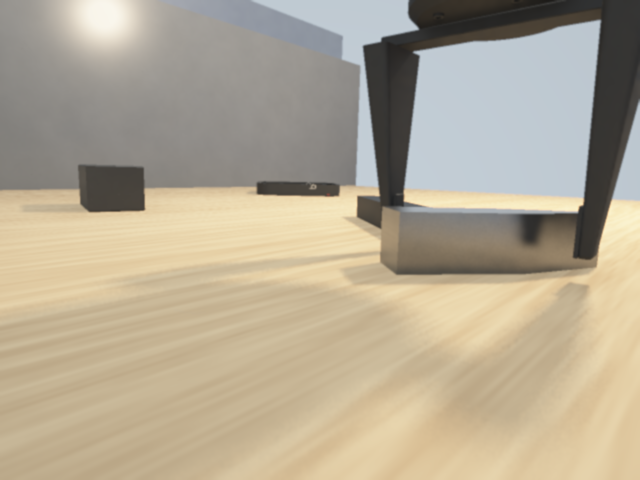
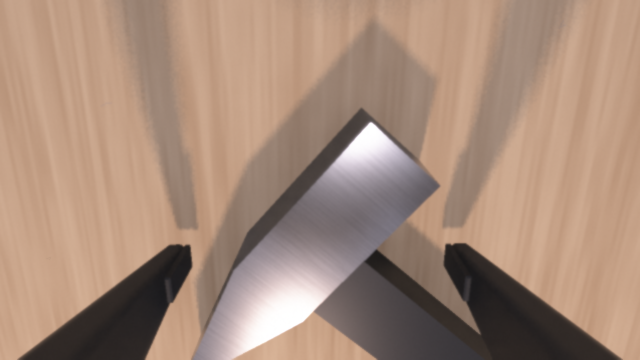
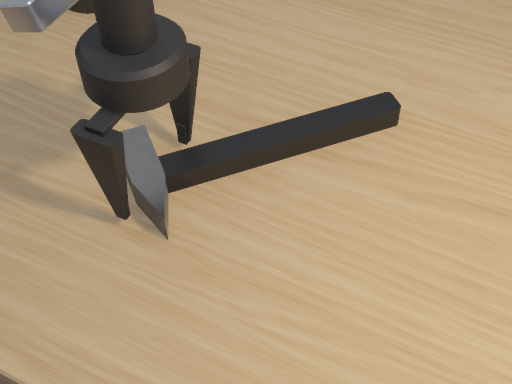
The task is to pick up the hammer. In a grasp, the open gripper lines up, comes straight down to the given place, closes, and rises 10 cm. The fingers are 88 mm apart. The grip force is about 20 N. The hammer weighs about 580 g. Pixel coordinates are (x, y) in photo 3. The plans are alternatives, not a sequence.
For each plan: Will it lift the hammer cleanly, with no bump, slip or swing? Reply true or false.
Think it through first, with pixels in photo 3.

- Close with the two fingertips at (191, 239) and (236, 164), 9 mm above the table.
Way in: a finger hits the hammer at (241, 155).
Answer: false

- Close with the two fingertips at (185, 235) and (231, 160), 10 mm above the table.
Way in: a finger hits the hammer at (235, 152).
Answer: false
